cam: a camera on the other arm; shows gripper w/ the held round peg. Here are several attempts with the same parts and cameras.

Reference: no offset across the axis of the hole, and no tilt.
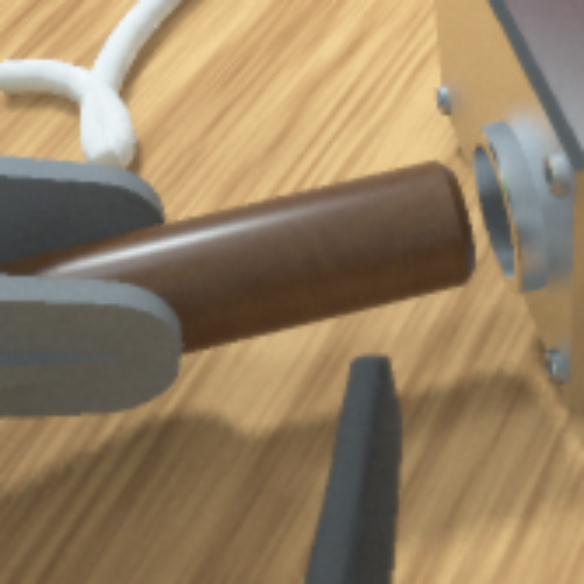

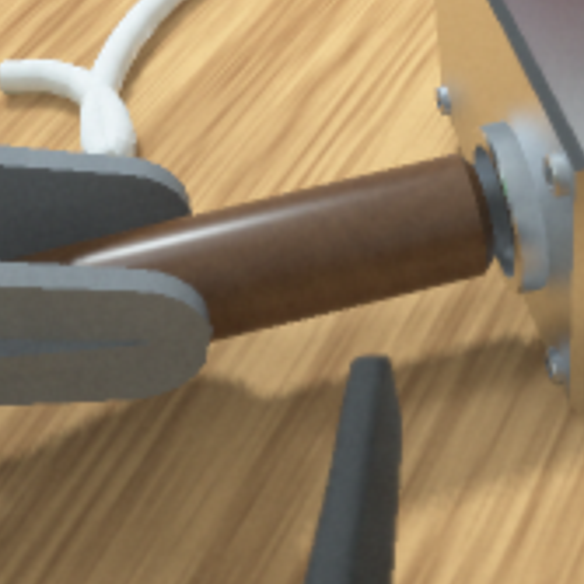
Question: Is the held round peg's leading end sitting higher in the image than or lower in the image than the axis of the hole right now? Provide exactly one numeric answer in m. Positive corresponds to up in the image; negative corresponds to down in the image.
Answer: 0.0005
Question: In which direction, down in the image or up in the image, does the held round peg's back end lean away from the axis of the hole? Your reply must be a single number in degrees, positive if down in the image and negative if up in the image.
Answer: 0
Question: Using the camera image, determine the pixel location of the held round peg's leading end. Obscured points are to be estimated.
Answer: (480, 211)
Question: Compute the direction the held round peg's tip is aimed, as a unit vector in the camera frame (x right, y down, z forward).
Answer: [0.95, -0.23, 0.22]

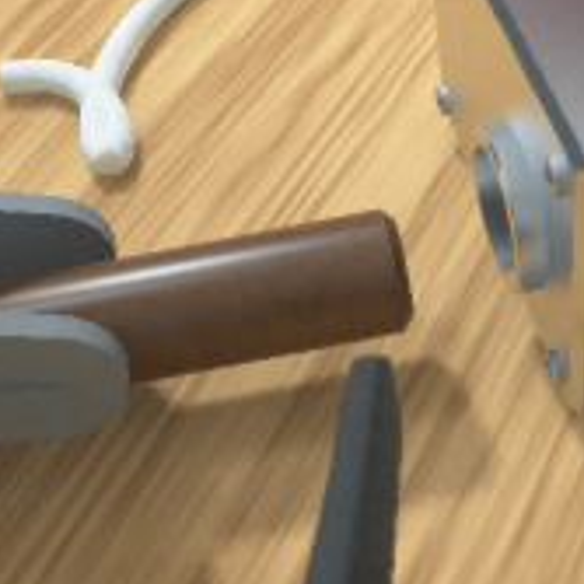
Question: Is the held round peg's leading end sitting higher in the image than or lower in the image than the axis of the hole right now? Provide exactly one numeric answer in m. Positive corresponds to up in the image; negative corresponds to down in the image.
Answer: -0.0045
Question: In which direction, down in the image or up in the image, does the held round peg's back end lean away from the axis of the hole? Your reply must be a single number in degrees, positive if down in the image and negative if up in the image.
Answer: -3
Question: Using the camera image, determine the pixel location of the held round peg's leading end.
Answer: (404, 268)
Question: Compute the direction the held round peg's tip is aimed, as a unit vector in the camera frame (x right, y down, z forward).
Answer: [0.96, -0.19, 0.19]

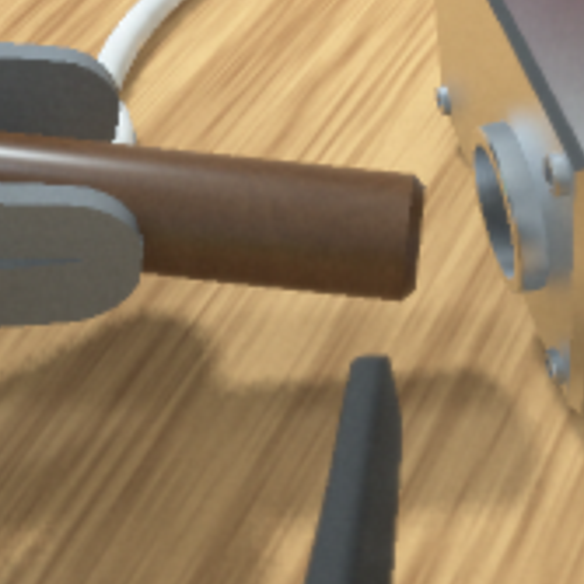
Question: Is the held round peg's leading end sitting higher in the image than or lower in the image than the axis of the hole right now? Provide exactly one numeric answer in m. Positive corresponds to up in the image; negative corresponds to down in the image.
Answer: -0.0012
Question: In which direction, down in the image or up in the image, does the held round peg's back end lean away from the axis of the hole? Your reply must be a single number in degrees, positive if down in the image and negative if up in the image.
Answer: -19
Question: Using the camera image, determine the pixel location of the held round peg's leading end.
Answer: (420, 239)
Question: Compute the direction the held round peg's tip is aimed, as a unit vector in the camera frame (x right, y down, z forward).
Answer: [0.99, 0.10, 0.10]

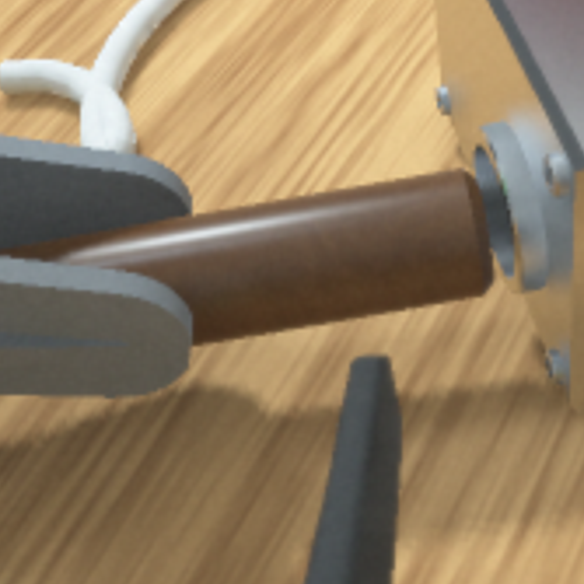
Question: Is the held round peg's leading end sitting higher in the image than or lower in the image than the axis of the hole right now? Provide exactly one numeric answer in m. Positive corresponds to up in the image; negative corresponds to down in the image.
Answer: -0.0021
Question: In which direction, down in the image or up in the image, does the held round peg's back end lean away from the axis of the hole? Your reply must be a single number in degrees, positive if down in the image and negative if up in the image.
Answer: -4
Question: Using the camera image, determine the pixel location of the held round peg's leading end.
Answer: (484, 229)
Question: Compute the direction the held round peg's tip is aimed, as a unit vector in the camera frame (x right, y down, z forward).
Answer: [0.98, -0.17, 0.12]

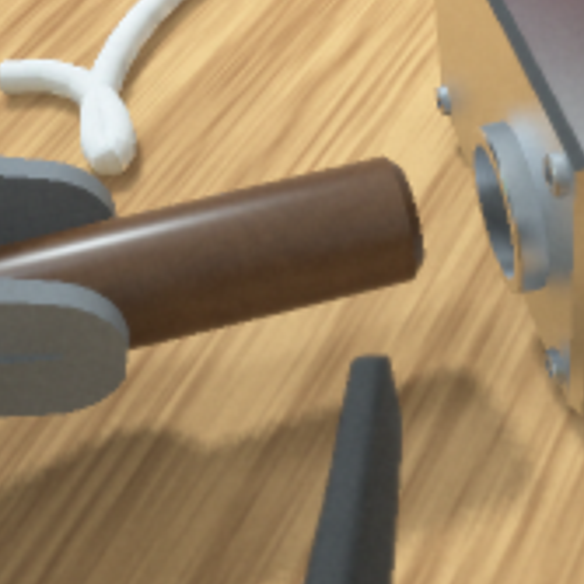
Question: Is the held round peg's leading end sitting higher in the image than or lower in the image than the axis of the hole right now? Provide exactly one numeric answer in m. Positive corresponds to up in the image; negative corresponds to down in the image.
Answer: 0.0022
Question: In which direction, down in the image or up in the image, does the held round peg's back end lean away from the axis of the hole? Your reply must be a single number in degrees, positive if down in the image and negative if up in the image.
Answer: 0
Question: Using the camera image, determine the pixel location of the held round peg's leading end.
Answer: (409, 215)
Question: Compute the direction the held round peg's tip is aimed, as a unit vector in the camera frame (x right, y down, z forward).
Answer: [0.93, -0.23, 0.29]
